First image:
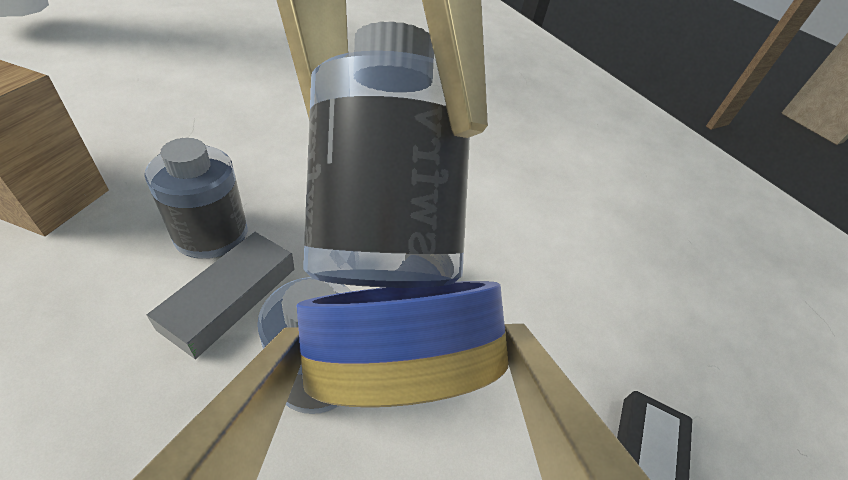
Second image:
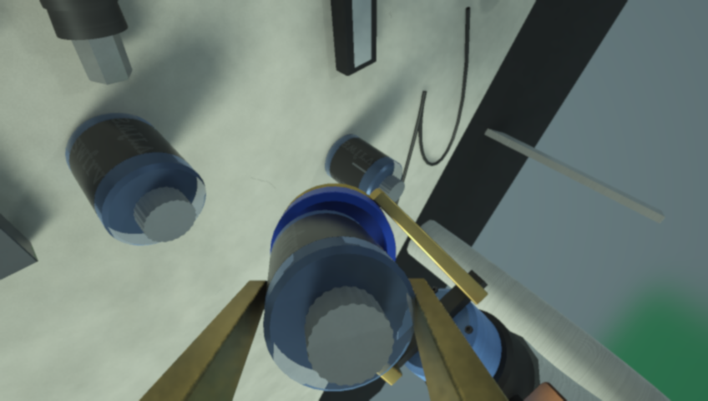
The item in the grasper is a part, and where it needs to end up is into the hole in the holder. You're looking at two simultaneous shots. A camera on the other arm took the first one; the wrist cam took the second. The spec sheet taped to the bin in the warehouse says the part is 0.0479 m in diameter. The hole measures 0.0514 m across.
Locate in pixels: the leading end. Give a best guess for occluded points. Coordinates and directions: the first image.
(384, 277)
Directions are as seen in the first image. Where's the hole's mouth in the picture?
(399, 291)
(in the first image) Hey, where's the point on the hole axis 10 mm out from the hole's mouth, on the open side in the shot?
(396, 258)
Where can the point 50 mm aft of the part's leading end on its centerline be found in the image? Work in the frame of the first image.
(391, 113)
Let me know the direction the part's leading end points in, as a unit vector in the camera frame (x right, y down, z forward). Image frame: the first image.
[-0.05, 1.00, 0.03]
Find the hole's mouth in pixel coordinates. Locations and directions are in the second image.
(333, 253)
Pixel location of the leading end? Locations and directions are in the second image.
(322, 260)
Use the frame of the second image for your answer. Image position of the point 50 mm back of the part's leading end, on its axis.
(339, 308)
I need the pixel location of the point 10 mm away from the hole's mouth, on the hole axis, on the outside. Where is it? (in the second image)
(333, 261)
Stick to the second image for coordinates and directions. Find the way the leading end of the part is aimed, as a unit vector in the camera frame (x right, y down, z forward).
[-0.19, -0.16, 0.97]
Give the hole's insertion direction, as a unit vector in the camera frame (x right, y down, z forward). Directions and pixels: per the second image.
[-0.04, -0.21, 0.98]
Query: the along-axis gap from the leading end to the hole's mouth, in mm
4.7 mm
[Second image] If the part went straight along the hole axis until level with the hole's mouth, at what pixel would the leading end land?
(323, 256)
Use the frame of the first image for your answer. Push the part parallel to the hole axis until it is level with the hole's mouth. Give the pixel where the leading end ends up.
(385, 292)
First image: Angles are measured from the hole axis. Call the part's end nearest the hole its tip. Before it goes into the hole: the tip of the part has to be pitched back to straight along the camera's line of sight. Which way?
Toward the lens
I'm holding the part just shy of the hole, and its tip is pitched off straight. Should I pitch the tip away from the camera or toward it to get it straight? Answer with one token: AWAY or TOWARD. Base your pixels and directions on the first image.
TOWARD
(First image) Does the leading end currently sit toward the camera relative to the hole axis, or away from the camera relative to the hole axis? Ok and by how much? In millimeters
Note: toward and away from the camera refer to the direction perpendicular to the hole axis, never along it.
Away, 2.8 mm
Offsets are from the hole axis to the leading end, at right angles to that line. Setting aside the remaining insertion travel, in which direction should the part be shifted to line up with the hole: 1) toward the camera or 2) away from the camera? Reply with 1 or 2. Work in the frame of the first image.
1
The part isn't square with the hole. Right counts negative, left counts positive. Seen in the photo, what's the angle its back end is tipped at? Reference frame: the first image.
-8°
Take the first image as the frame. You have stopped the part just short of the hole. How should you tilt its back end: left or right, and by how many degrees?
Left, 8°
